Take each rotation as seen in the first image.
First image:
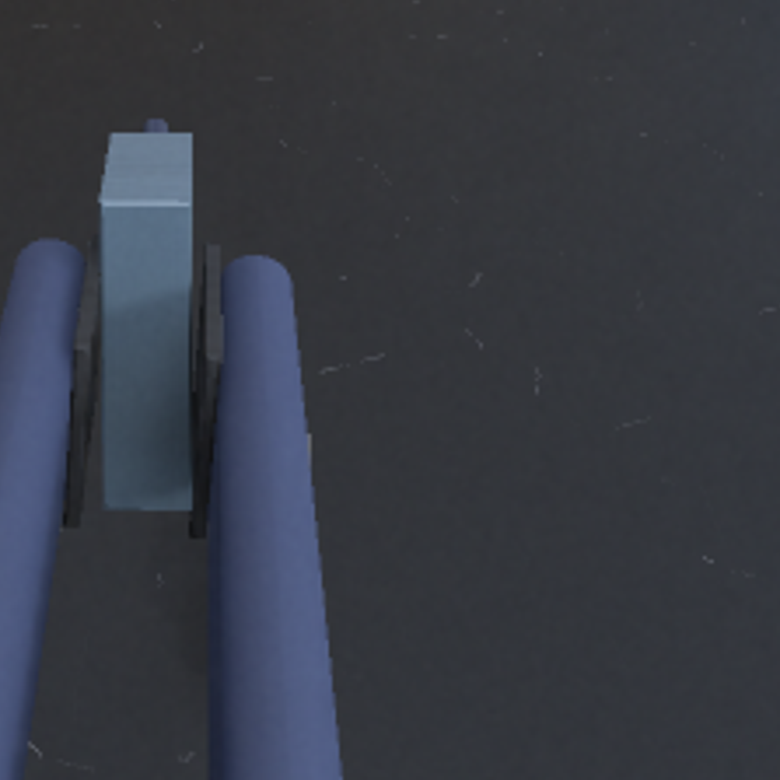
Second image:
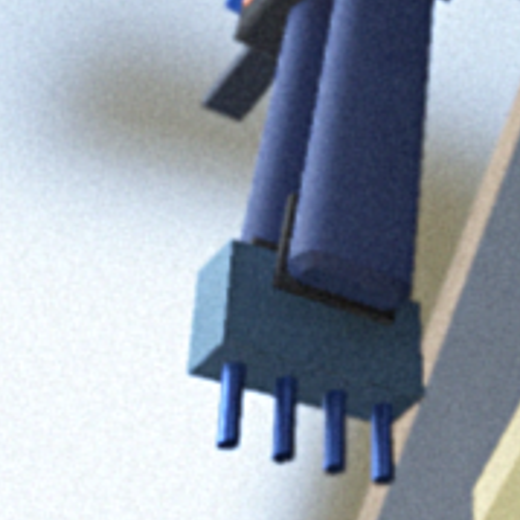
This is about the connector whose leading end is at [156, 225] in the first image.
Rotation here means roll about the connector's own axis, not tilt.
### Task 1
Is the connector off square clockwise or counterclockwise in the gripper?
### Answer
counterclockwise
